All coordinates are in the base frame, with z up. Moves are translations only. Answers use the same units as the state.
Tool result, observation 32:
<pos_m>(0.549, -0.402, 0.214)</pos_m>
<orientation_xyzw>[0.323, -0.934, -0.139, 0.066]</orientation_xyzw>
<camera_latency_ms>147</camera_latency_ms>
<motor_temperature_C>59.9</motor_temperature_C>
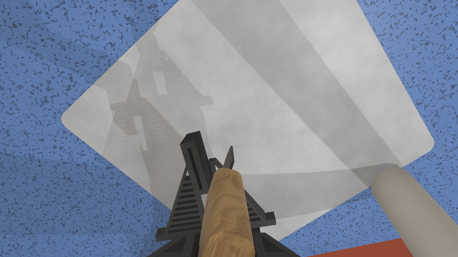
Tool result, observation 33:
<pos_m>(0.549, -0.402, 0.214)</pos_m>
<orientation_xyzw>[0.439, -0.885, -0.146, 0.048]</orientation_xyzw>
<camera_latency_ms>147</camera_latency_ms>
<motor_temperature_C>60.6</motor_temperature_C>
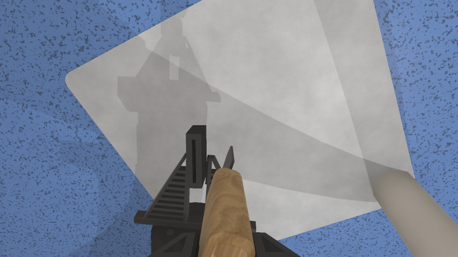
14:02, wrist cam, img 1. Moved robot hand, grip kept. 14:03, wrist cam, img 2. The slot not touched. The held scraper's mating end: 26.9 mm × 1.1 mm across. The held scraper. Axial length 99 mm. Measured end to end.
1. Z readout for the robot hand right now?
0.214
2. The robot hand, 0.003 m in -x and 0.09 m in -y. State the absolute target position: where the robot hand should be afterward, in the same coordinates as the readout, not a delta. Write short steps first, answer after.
Now at (0.549, -0.402, 0.214)
Move by (-0.003, -0.090, 0.000)
x: 0.549 - 0.003 = 0.546
y: -0.402 - 0.090 = -0.492
z: 0.214 + 0.000 = 0.214
Final answer: (0.546, -0.492, 0.214)
